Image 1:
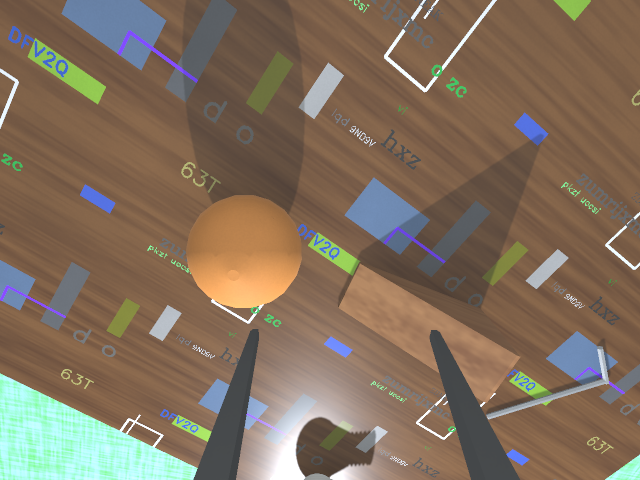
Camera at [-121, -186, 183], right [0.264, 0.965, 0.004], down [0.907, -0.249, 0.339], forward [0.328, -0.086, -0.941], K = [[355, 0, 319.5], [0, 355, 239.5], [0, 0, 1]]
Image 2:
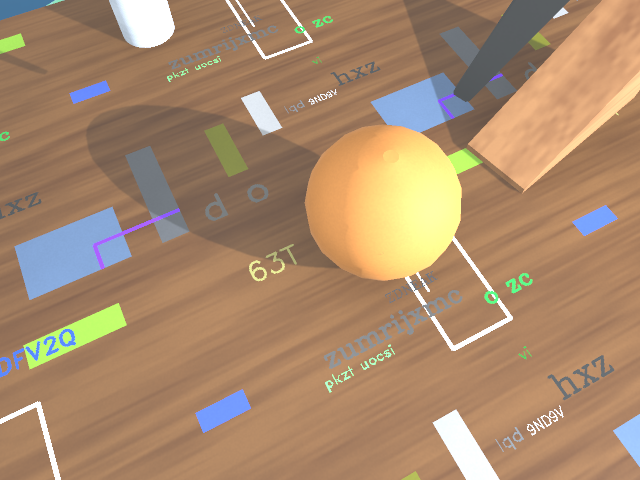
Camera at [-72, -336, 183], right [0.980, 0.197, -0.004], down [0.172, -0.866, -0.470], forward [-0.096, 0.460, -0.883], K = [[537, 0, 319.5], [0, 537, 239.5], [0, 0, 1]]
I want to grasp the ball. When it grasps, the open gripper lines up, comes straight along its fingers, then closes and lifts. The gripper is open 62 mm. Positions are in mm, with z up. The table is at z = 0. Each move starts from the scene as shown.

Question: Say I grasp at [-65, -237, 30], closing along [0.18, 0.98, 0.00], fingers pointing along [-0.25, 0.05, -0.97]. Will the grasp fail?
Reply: No

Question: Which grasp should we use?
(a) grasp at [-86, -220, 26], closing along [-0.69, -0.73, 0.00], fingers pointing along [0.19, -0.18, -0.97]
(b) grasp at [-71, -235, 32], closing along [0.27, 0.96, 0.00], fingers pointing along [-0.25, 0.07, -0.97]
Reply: (b)

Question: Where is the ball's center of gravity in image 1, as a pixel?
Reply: [246, 251]

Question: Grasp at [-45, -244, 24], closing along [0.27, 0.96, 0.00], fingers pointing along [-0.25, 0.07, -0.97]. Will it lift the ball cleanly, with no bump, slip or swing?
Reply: No.

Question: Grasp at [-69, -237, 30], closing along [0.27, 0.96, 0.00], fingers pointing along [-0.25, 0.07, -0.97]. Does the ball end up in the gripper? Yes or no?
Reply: Yes
